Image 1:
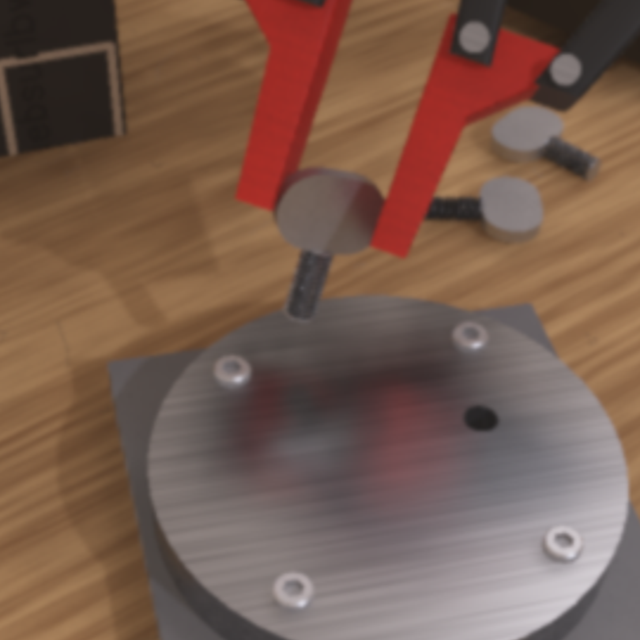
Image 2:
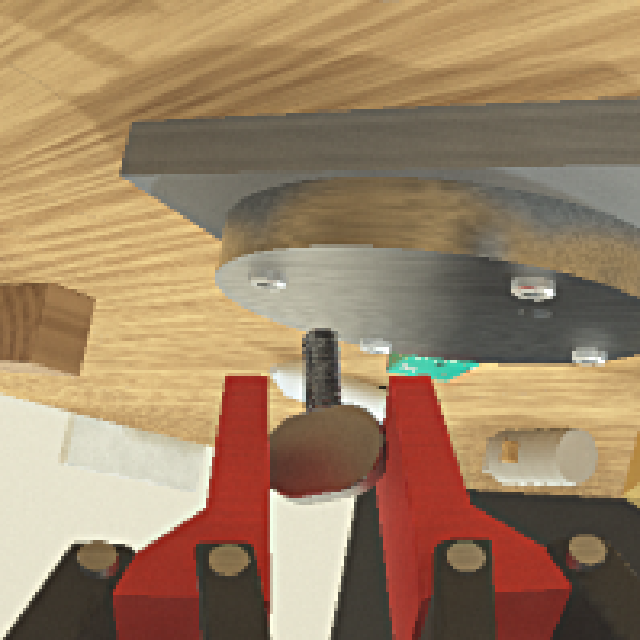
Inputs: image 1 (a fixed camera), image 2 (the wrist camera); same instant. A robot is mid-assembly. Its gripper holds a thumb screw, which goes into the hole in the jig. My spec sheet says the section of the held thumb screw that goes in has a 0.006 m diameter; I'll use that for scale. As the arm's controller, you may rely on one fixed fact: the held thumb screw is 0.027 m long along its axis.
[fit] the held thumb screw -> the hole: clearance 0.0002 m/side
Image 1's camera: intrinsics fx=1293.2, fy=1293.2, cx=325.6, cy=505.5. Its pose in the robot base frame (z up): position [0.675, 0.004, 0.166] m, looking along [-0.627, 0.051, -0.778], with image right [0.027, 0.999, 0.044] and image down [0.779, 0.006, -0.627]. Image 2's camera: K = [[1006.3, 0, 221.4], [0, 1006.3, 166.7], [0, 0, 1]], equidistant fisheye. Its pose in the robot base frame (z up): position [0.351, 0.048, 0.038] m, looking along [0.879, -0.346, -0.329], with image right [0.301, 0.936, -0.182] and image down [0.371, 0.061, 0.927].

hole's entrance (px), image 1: (480, 418)
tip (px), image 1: (298, 314)
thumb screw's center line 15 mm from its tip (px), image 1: (321, 238)
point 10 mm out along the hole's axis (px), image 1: (488, 379)
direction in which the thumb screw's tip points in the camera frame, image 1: [-0.28, 0.79, 0.55]
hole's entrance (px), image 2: (535, 313)
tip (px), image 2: (321, 336)
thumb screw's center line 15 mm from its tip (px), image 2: (323, 423)
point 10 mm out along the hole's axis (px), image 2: (529, 371)
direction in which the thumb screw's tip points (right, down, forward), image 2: [0.02, -0.78, 0.62]
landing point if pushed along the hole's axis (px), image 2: (331, 272)
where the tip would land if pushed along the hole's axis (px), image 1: (297, 356)

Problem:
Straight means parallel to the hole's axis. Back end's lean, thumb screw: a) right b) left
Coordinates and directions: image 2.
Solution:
a

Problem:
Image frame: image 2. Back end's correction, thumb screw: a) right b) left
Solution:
b

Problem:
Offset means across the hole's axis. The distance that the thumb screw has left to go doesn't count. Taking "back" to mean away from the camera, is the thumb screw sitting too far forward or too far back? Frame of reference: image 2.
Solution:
too far forward

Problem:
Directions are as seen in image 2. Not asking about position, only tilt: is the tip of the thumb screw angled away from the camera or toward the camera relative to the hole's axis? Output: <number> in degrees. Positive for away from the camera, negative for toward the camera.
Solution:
17.5

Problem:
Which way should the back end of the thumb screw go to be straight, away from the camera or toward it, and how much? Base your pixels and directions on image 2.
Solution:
Away from the camera, 17.5 degrees.

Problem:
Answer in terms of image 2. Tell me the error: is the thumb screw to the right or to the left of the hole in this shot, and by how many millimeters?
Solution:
To the left, 34.3 millimeters
